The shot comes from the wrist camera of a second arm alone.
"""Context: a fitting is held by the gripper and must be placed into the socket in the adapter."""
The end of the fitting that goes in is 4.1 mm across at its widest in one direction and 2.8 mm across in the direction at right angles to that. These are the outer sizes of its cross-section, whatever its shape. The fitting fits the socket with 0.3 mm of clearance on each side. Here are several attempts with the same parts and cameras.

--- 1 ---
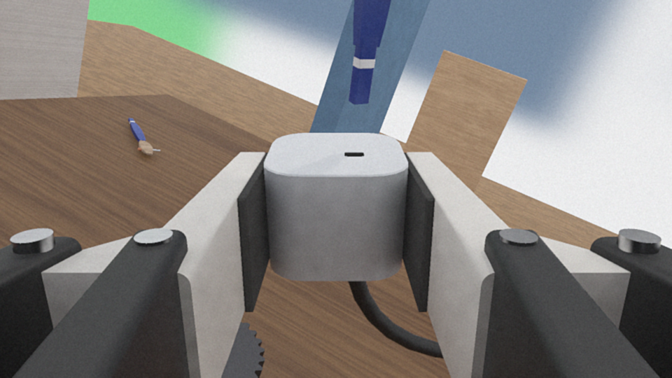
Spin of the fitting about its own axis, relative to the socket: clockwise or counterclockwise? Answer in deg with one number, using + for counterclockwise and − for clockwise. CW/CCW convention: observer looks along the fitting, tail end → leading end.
+30

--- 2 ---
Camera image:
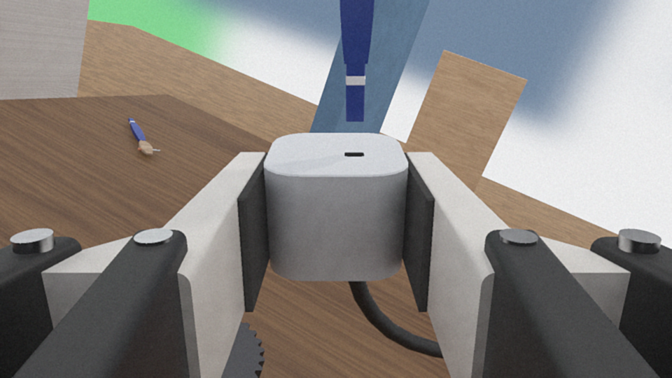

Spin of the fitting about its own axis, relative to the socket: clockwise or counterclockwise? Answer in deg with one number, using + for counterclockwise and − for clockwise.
0

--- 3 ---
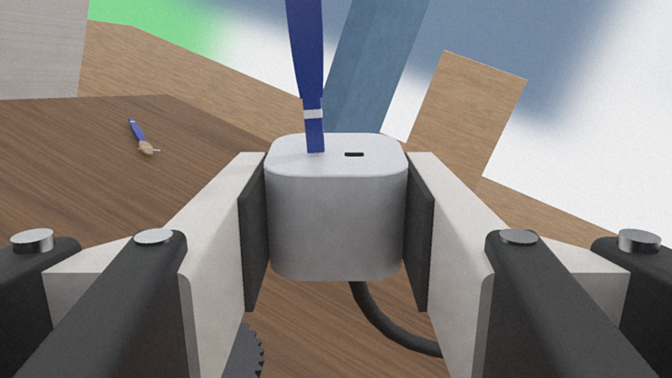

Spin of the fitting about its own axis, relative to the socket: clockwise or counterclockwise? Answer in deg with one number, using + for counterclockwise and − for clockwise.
0

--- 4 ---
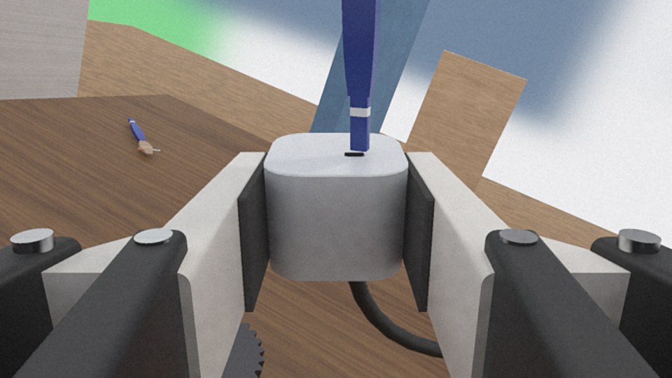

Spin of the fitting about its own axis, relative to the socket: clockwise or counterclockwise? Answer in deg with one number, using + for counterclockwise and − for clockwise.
-22

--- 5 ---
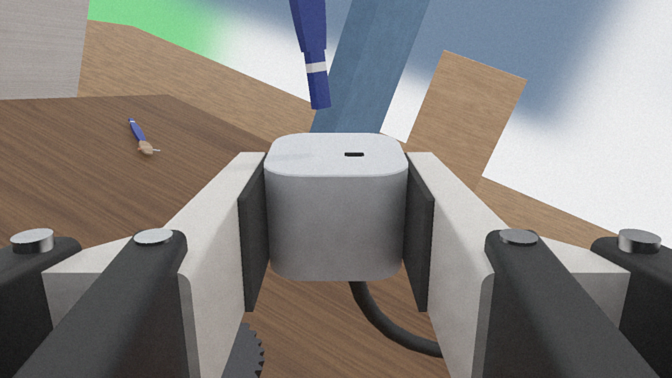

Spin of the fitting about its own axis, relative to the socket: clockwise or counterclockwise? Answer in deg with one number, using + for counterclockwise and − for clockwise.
+35

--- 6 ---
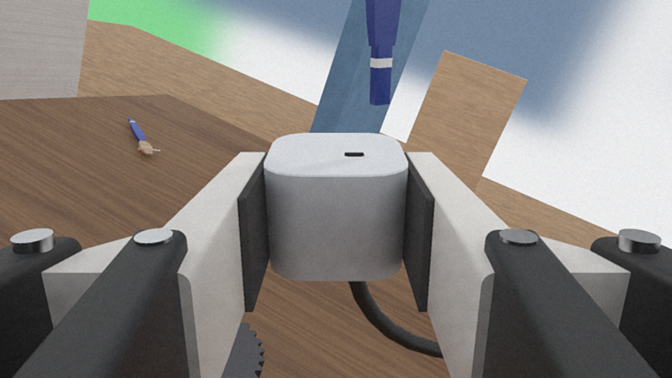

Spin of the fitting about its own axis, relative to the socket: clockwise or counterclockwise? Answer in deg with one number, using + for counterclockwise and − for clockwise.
+29

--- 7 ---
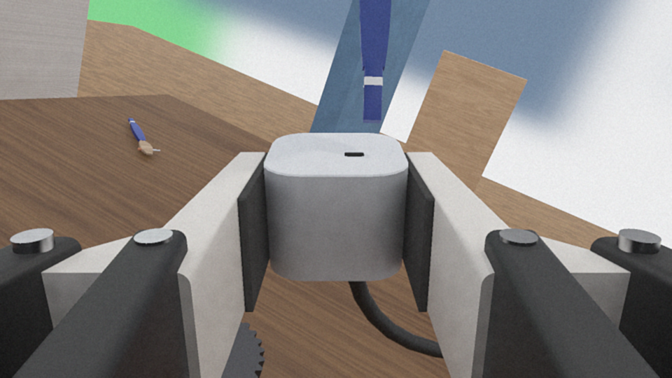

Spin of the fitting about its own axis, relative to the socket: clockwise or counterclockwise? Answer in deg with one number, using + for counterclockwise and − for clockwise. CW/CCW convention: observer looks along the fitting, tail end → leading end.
-1

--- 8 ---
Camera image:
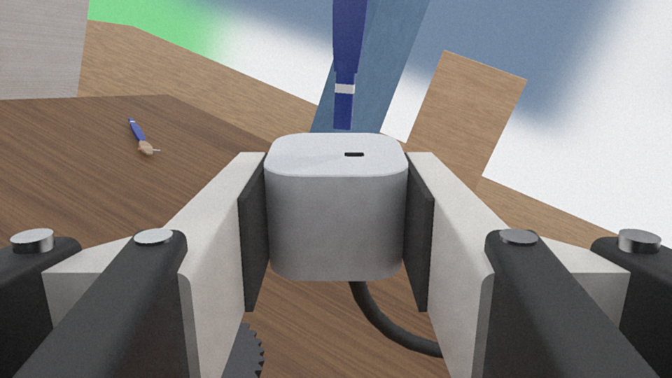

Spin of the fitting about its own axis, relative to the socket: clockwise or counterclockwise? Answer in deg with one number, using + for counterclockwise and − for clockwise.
-8
